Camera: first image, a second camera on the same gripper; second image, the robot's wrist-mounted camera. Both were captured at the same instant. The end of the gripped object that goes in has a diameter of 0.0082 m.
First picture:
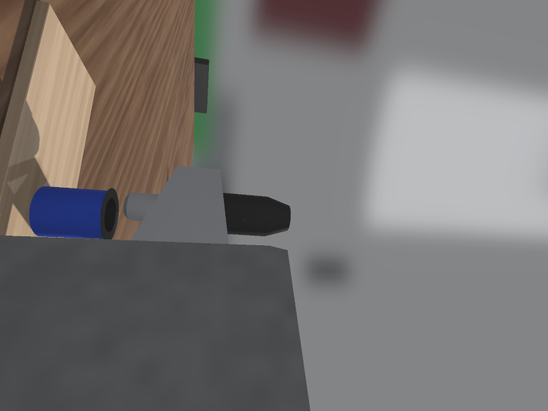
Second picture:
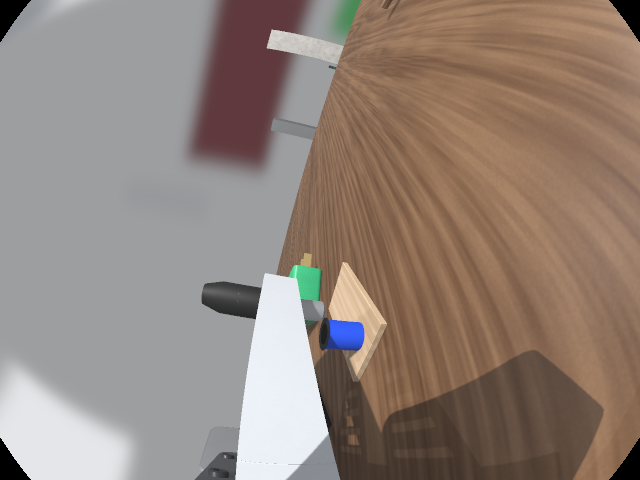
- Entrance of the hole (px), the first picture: [110, 214]
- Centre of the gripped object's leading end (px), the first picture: [126, 205]
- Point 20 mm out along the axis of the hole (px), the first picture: [190, 219]
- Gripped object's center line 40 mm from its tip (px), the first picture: [263, 216]
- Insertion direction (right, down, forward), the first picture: [-0.98, -0.07, -0.21]
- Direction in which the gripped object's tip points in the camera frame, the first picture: [-0.98, -0.08, -0.19]
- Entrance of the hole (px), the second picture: [324, 333]
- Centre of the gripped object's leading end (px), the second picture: [323, 311]
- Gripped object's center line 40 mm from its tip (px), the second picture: [222, 297]
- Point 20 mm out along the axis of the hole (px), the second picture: [274, 328]
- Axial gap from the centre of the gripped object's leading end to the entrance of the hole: 1.4 mm
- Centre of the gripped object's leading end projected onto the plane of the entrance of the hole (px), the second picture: [327, 312]
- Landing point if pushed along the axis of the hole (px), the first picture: [120, 205]
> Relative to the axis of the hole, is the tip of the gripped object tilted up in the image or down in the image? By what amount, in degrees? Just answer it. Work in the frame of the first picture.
Up, 1 degree
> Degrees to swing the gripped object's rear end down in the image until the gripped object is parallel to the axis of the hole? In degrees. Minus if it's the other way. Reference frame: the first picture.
-1
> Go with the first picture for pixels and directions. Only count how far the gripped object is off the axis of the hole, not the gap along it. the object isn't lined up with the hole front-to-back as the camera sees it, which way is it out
back, away from the camera
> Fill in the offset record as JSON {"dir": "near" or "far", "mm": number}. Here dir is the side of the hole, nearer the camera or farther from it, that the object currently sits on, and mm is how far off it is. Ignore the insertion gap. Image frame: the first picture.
{"dir": "far", "mm": 8.8}
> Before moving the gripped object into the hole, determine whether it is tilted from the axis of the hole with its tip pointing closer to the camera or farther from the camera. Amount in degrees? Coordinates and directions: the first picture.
Farther, 1 degree
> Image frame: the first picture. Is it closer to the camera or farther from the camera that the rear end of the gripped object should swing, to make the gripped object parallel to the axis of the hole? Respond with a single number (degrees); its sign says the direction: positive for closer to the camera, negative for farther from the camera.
-1
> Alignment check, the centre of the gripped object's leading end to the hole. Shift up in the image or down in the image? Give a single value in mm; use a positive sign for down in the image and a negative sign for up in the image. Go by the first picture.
2.7
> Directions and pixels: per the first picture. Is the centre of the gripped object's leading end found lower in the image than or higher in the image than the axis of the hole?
Higher
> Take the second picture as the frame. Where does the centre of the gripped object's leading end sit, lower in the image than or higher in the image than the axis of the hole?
Higher
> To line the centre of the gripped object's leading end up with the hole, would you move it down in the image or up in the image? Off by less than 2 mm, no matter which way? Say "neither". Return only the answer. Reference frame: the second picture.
Down
